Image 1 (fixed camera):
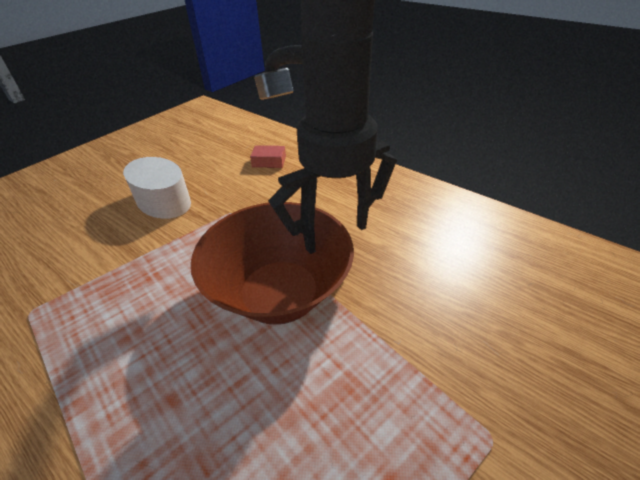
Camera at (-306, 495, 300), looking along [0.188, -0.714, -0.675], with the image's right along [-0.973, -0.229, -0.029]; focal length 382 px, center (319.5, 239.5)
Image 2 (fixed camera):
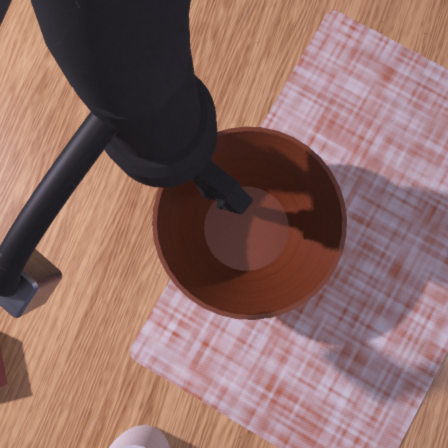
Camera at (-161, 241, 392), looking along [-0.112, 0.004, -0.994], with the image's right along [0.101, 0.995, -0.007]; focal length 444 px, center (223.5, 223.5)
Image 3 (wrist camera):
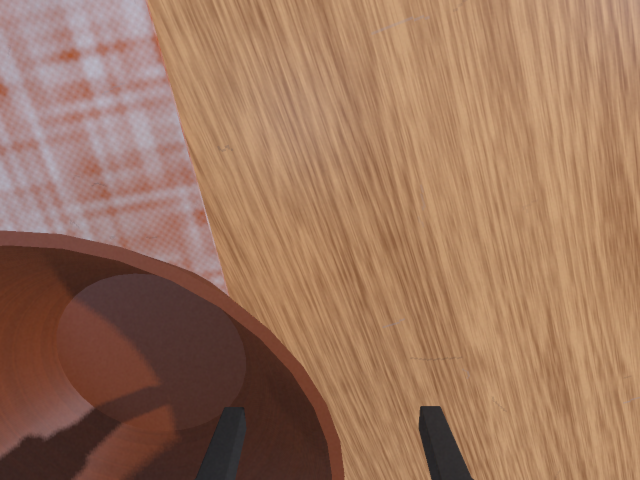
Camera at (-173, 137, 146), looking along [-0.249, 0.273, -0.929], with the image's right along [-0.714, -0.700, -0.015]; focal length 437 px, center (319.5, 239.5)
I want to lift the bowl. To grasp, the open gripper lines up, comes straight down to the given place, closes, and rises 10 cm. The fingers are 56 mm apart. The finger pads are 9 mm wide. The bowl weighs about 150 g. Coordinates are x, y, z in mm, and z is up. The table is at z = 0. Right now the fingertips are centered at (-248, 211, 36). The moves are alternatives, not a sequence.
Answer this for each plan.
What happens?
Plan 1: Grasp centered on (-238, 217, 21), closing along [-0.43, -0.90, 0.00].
It swings in the fingers, since they grip too far from its center of mass.
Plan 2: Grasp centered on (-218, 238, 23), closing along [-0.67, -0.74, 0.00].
A finger hits the bowl on the way in.
